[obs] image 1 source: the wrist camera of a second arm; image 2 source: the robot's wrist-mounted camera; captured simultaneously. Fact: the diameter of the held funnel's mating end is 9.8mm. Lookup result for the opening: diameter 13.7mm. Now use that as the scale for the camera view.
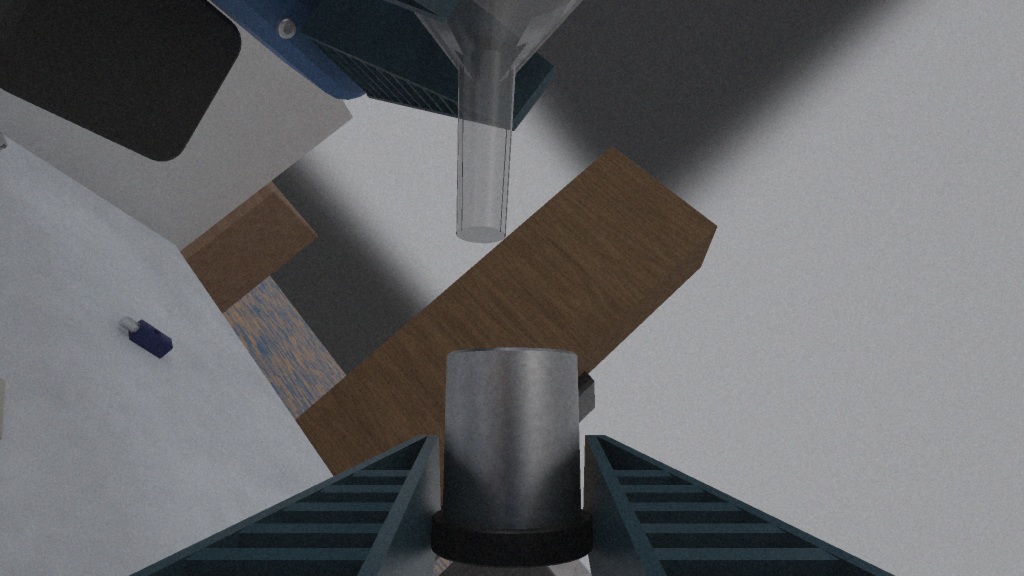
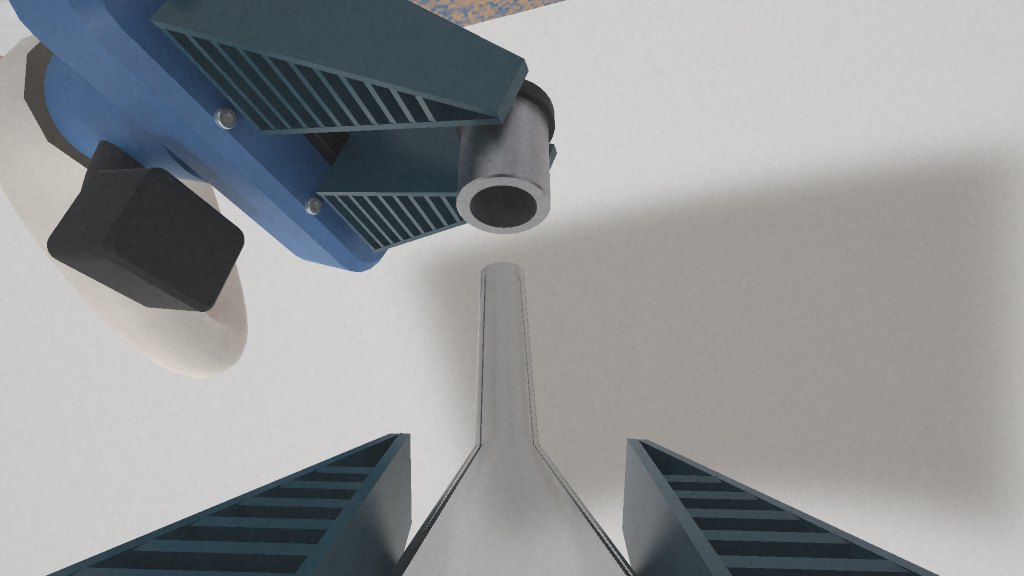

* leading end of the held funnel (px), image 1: (481, 235)
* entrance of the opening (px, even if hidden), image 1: (511, 354)
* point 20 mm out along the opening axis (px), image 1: (511, 225)
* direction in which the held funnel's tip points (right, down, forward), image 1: [-0.02, 0.97, -0.25]
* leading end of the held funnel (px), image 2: (502, 273)
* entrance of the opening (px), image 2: (503, 207)
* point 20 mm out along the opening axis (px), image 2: (501, 293)
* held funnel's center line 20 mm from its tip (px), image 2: (505, 381)
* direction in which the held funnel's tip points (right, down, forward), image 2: [-0.03, -0.87, 0.49]
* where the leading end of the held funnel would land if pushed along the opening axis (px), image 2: (504, 190)
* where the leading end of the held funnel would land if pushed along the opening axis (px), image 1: (479, 355)

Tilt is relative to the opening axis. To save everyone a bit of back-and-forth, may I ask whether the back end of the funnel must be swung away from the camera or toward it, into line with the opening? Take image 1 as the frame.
Toward

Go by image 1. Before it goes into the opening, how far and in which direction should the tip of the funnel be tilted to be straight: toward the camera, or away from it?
2° away from the camera

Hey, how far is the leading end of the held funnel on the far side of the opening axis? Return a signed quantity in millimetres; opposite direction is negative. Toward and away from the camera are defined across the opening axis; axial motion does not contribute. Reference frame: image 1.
1.9

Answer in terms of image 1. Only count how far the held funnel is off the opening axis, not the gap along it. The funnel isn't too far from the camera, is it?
Yes, it is.

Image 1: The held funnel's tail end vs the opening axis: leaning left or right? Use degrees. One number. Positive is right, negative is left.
1

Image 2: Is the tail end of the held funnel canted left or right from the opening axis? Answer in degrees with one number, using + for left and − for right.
-2

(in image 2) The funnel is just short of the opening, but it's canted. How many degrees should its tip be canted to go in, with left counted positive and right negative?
-2°

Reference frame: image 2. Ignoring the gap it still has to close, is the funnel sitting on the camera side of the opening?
Yes

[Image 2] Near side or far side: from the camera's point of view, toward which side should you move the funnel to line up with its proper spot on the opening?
Far side
